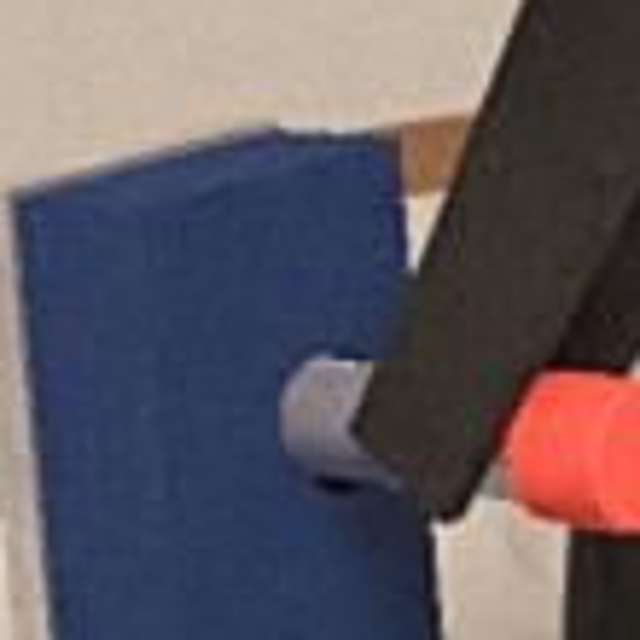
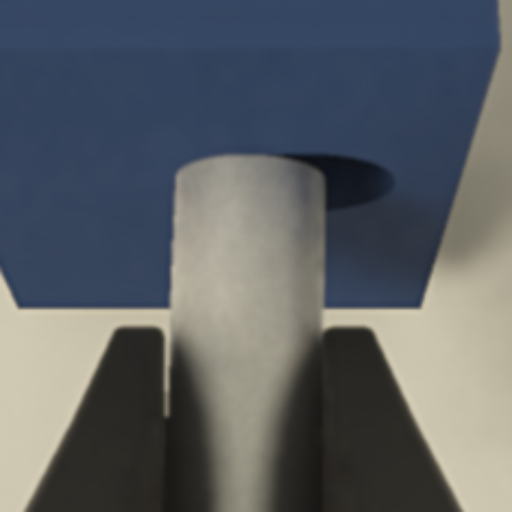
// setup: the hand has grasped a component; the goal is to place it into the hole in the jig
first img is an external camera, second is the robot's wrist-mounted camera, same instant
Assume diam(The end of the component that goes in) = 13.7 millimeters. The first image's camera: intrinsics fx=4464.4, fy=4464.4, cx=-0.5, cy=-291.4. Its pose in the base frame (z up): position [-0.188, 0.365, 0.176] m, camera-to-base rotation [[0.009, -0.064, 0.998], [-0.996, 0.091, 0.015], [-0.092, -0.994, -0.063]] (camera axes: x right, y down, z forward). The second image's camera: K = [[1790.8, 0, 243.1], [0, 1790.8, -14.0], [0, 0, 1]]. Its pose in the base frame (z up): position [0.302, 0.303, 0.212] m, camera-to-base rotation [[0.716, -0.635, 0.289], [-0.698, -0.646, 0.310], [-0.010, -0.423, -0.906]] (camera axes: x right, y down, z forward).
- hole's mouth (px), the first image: (346, 423)
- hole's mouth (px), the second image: (304, 184)
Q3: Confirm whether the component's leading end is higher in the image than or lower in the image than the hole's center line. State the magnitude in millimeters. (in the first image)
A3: higher, 0.5 mm
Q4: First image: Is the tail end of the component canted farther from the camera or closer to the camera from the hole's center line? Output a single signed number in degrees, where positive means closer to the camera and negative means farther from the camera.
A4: 1
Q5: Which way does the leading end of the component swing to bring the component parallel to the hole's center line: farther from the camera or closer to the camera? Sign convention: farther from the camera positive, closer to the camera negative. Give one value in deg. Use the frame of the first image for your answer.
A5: -1
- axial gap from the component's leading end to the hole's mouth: 0.3 mm
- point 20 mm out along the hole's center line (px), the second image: (307, 399)
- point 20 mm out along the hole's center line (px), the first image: (476, 439)
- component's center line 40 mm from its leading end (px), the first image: (582, 449)
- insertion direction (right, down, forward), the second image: [0.00, -0.91, 0.42]
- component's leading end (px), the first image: (319, 416)
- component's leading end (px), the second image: (250, 180)
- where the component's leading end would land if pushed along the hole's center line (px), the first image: (317, 415)
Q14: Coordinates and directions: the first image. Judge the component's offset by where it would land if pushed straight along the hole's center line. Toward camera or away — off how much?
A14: 5.4 mm toward the camera.
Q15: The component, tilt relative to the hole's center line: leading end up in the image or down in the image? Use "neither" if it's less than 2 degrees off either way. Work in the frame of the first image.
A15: neither
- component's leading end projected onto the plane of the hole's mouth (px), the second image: (250, 177)
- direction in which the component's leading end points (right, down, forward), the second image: [0.03, -0.91, 0.42]
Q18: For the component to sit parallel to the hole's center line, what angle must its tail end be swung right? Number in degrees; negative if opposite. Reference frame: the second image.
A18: 1
